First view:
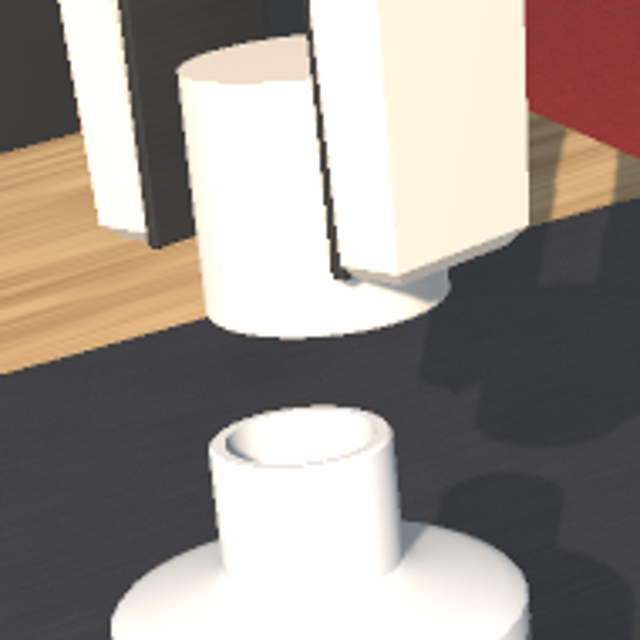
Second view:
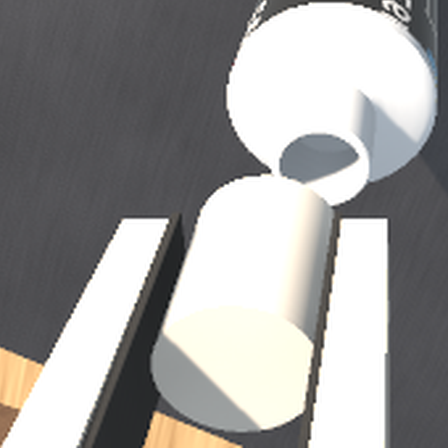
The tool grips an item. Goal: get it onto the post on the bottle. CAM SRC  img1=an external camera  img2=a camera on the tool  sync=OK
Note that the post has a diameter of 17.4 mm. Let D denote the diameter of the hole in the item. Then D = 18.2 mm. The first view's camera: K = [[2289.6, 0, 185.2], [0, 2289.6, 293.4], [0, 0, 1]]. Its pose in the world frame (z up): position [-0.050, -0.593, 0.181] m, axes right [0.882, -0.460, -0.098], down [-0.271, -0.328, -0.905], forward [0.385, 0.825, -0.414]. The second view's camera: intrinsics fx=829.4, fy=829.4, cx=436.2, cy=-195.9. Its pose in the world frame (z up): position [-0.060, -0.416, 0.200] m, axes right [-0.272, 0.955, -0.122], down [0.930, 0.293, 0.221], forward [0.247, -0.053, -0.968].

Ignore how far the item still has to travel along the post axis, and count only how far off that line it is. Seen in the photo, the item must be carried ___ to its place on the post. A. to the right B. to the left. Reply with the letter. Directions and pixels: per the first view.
B
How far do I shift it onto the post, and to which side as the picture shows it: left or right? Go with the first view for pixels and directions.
3.8 mm to the left
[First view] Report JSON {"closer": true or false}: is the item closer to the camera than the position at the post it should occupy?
{"closer": true}
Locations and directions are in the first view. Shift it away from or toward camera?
Away
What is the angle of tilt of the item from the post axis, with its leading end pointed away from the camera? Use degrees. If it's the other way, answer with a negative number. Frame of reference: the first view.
0
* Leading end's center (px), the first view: (327, 300)
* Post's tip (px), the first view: (299, 436)
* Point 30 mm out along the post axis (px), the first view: (266, 125)
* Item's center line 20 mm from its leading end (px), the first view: (304, 83)
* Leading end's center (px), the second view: (269, 232)
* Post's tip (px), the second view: (320, 167)
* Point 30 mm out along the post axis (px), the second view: (291, 325)
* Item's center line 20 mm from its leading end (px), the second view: (240, 353)
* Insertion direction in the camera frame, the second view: [0.00, -0.31, 0.95]
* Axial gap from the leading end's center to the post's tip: 14.3 mm
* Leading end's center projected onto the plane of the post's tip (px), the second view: (285, 165)
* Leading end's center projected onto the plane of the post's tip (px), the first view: (342, 448)
